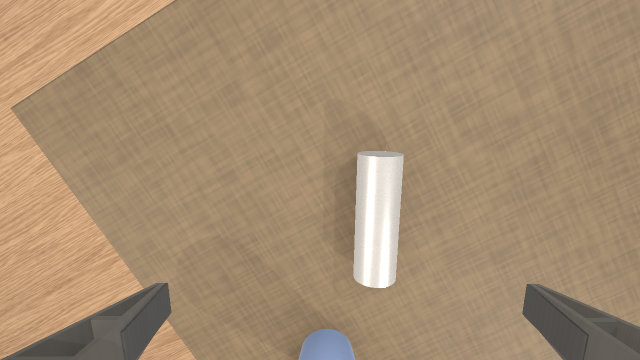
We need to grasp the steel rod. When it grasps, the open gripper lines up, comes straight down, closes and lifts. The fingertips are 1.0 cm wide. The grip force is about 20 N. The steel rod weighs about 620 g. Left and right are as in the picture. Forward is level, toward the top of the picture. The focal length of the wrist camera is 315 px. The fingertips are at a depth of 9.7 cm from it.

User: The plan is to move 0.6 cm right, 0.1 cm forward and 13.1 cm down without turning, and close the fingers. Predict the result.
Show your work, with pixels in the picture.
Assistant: Open fingertips: [265, 190] and [419, 190]
Their height above the table: 2.3 cm
Way in: clear.
The fingers overlap it by 1.0 cm from their tips.
They meet a corner or a slope.
That's too steep for friction to hold.
Answer: It slips out of the fingers as they lift.
